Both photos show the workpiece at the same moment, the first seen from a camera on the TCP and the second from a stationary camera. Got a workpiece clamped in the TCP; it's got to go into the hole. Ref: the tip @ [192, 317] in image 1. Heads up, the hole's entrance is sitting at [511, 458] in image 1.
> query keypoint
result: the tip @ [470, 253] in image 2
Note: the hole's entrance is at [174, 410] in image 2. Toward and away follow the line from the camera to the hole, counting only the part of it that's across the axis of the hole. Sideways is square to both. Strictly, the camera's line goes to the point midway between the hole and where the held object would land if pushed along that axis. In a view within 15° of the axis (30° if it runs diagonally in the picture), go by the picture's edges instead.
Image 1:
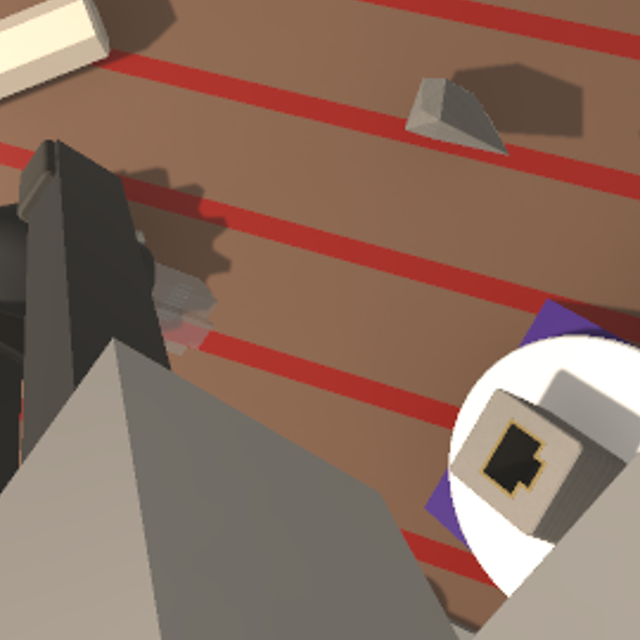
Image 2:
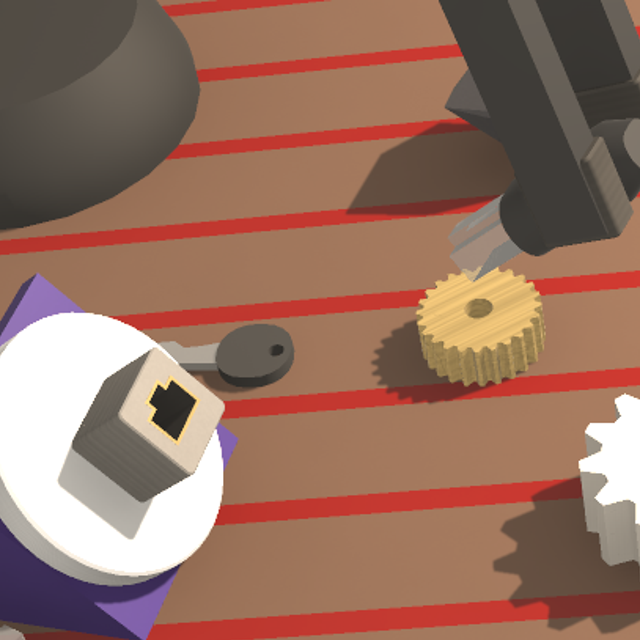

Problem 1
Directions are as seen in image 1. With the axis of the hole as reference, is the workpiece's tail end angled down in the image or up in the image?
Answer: down
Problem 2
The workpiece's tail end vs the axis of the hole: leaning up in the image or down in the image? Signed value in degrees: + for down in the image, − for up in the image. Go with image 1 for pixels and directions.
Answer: +2.5
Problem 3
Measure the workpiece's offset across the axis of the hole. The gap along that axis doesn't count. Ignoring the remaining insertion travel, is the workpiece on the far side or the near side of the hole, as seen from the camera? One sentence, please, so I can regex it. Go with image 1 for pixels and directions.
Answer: It is on the far side.
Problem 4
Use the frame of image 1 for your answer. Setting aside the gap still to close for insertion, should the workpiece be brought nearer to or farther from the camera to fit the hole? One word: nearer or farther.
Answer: nearer
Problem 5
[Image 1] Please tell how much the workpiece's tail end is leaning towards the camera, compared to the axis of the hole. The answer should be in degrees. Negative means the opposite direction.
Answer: -0.7
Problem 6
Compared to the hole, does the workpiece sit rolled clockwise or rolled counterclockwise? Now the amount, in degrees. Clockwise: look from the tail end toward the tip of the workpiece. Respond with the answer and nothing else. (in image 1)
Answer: clockwise, 9.4 degrees
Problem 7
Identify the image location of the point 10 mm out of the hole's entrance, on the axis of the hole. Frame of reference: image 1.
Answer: [483, 446]
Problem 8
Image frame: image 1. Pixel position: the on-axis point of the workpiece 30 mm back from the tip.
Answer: [49, 267]
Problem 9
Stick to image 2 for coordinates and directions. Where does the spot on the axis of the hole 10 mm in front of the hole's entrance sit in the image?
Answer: [201, 393]
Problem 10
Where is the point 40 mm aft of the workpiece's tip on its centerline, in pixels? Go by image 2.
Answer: [628, 153]
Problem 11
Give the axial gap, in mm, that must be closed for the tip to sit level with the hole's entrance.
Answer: 90 mm
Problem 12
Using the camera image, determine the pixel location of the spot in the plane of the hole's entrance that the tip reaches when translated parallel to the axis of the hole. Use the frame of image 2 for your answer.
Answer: [186, 423]
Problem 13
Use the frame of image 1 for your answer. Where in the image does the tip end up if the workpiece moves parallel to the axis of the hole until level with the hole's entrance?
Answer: [498, 444]
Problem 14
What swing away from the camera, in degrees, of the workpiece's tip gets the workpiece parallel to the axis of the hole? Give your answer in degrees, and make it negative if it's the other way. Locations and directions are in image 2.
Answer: +2.3
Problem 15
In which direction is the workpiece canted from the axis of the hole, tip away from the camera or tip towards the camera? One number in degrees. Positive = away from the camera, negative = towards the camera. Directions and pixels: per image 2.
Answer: -2.3
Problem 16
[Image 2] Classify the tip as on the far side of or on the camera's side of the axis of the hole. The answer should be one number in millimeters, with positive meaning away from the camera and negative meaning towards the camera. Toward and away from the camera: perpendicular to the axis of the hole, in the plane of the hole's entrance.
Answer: +1
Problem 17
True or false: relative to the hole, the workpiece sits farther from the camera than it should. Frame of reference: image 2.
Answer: True
